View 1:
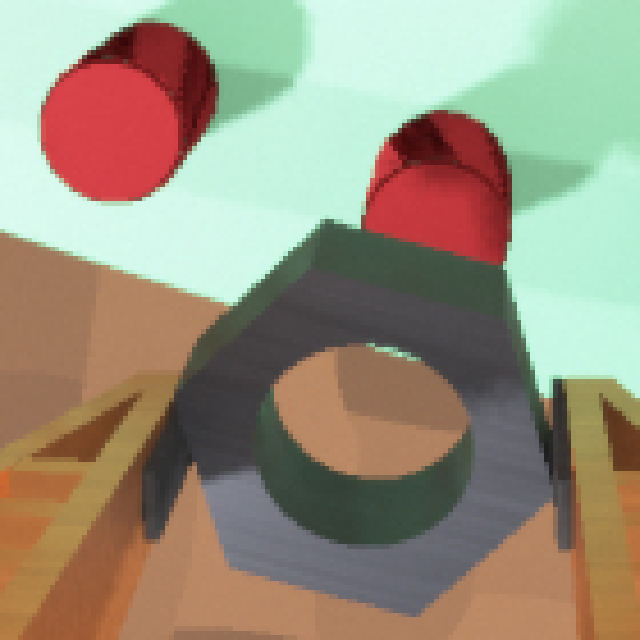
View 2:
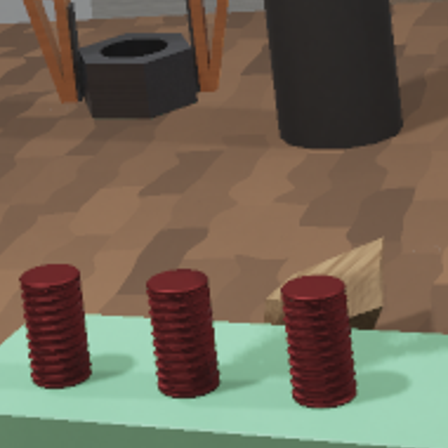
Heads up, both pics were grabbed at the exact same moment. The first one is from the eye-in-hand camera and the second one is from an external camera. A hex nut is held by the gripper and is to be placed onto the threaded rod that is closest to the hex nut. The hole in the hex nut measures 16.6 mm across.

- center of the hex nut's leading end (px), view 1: (374, 385)
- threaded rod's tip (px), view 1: (435, 233)
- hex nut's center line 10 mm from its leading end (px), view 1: (366, 430)
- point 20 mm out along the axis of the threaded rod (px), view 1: (428, 285)
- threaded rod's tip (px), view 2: (176, 279)
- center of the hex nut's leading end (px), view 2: (140, 102)
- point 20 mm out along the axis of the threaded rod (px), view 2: (167, 200)
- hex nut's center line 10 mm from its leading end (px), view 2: (135, 62)
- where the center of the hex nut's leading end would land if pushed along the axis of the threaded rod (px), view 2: (162, 282)
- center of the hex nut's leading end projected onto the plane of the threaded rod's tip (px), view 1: (401, 248)
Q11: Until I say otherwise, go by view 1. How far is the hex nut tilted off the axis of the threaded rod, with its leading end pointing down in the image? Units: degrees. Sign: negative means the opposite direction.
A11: -2
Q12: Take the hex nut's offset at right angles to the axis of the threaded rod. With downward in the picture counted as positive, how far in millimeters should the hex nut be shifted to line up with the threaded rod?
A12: -1.7 mm
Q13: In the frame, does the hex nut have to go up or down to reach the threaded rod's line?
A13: It has to go up in the frame.
